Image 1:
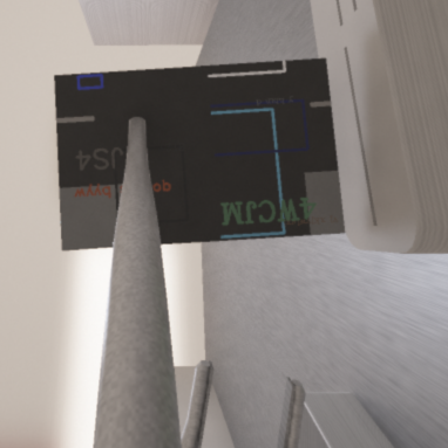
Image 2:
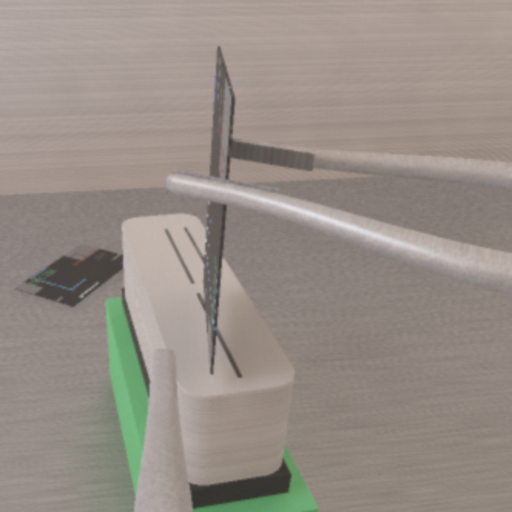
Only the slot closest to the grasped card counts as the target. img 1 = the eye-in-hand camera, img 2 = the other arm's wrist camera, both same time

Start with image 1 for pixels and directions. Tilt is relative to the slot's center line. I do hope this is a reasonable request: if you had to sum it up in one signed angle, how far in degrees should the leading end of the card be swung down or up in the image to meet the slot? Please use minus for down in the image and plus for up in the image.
-3°

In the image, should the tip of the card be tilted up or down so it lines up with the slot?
down

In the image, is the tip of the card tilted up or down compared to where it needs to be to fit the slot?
up

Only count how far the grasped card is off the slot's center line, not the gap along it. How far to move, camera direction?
3.9 mm toward the camera.

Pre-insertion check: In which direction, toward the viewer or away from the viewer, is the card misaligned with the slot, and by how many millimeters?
Away from the viewer, 3.9 mm

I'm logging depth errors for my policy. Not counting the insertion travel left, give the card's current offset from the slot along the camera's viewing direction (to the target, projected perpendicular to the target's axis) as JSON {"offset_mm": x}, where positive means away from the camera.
{"offset_mm": 3.9}

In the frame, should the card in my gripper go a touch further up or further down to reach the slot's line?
up

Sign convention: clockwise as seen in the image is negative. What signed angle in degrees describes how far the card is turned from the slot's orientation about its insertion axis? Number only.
-12

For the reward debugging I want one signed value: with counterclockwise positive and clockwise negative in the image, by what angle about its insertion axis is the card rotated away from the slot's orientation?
-12°

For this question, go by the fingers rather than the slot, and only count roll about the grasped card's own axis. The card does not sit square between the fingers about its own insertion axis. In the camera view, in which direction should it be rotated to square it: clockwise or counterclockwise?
Clockwise

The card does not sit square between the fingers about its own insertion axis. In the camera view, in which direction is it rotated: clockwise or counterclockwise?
Counterclockwise
